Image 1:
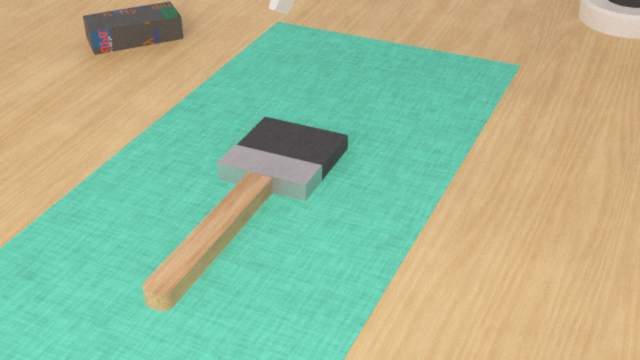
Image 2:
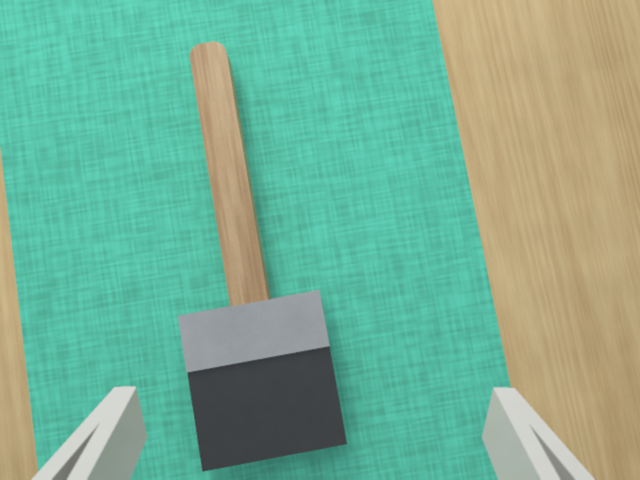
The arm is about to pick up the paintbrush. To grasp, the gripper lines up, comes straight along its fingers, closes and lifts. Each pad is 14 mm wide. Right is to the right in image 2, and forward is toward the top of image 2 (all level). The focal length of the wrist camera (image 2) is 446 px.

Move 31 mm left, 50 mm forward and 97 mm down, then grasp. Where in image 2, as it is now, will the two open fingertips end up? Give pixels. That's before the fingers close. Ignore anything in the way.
(160, 229) and (328, 230)

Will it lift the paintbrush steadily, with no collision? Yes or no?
No

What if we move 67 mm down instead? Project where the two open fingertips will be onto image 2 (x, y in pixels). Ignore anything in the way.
(213, 356) and (416, 357)

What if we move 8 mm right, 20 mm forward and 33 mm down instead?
(214, 305) and (467, 306)

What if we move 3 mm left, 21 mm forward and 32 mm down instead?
(177, 302) and (432, 303)
